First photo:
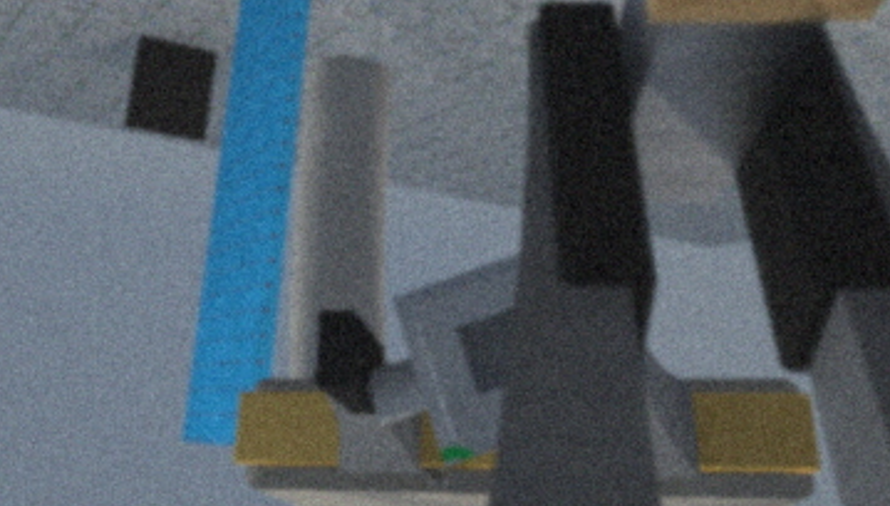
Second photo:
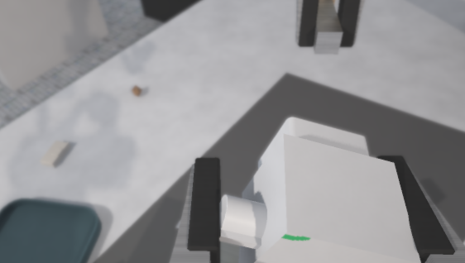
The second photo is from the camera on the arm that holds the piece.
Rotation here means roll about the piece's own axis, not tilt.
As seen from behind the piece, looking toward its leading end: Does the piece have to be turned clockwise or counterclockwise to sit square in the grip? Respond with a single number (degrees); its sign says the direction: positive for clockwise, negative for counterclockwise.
-18
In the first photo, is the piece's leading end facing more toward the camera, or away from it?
Toward
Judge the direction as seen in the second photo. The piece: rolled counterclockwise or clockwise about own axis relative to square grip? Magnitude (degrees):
18 deg clockwise
